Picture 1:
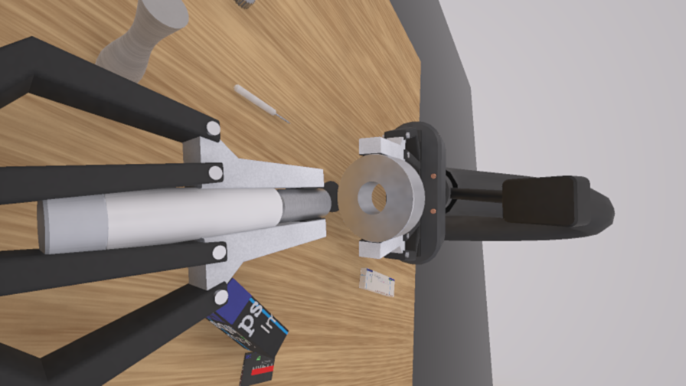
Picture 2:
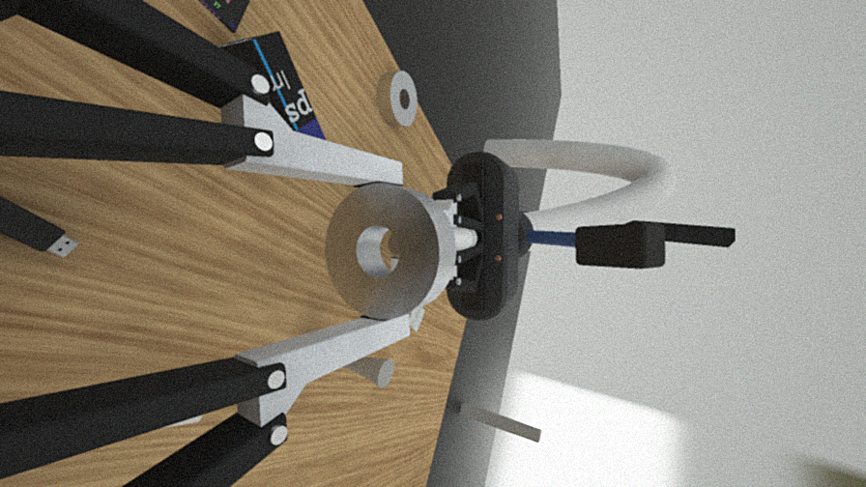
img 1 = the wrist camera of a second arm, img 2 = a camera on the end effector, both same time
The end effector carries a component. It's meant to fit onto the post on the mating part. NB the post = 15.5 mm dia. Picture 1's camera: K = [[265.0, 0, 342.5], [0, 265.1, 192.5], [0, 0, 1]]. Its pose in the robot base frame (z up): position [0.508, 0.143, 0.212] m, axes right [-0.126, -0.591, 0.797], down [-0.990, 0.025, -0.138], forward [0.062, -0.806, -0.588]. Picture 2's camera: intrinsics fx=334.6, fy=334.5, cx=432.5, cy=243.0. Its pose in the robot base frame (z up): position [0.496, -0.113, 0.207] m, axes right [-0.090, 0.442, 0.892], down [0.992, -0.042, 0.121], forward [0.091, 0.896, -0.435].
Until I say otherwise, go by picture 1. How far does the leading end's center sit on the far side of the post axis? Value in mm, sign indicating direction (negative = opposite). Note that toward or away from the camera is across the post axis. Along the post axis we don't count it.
-16.2
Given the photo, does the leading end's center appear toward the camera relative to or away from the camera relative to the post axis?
toward
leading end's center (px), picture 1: [371, 198]
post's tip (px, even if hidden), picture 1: [322, 202]
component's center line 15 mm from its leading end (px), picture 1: [384, 197]
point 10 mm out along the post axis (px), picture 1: [333, 201]
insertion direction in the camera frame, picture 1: [-0.60, 0.03, -0.80]
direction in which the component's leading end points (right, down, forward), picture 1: [-0.61, 0.02, -0.80]
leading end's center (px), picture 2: [399, 249]
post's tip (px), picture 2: [398, 243]
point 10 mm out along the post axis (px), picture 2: [387, 244]
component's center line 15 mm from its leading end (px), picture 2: [379, 251]
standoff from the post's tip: 25.6 mm
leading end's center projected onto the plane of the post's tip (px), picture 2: [426, 246]
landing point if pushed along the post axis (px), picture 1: [345, 200]
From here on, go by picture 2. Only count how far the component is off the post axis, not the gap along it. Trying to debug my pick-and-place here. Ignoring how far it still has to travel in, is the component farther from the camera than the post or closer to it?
Closer
